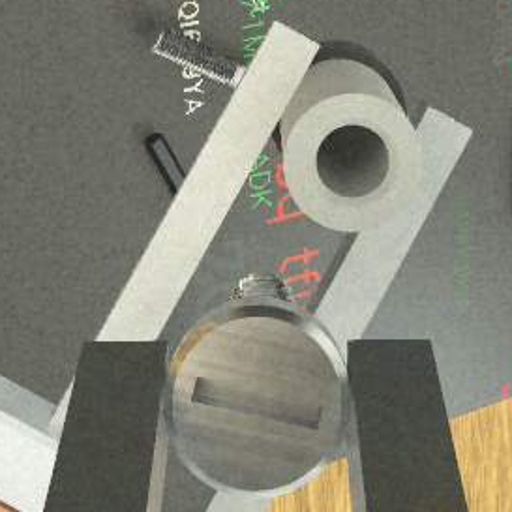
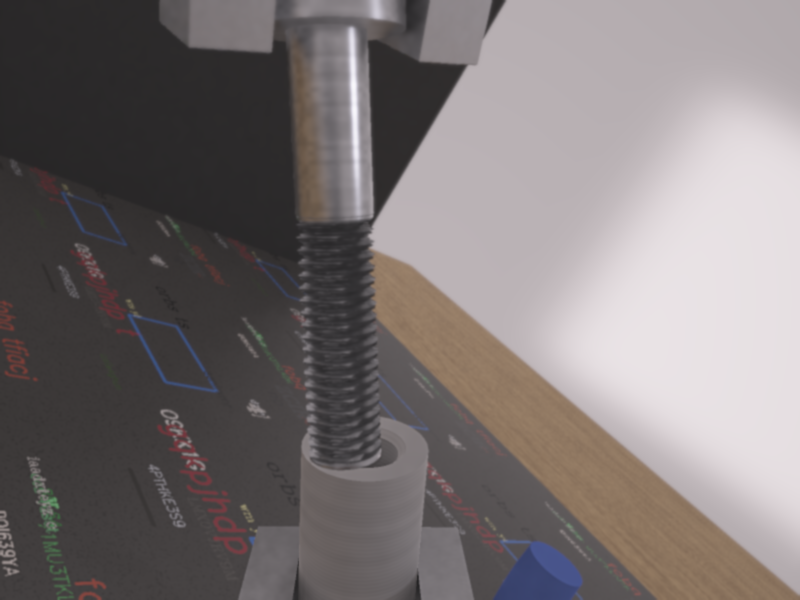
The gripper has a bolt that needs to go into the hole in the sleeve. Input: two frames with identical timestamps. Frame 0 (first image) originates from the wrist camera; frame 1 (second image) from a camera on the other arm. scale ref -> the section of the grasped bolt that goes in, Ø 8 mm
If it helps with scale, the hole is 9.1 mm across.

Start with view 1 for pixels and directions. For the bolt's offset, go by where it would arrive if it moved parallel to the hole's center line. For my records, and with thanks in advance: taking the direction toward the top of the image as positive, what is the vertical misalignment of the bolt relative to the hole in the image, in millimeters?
-15 mm
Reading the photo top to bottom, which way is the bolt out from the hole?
Toward the bottom
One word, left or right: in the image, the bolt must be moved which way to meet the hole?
right
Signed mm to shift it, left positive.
-11 mm
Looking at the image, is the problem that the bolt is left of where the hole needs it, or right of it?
It's left of it.
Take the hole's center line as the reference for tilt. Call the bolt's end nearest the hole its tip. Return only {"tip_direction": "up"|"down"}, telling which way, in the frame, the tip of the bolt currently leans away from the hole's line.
{"tip_direction": "down"}
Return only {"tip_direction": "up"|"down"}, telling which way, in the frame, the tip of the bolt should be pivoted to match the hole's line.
{"tip_direction": "up"}
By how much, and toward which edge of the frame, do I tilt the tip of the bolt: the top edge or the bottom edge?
9° toward the top edge
